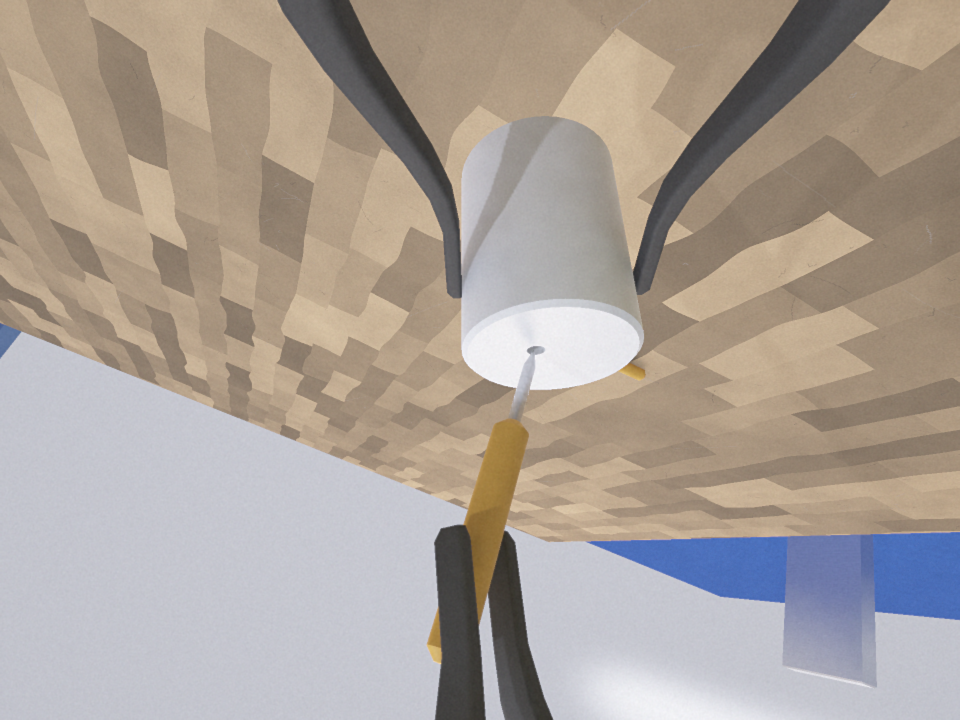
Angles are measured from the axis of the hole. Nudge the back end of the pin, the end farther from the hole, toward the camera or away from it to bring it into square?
Away from it
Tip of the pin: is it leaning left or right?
Right.
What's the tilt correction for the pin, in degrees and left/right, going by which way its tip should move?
16.4° left
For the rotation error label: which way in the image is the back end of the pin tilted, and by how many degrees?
Left, 16.4°
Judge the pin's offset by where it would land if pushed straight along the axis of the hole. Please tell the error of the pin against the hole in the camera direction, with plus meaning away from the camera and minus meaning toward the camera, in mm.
-1.0 mm
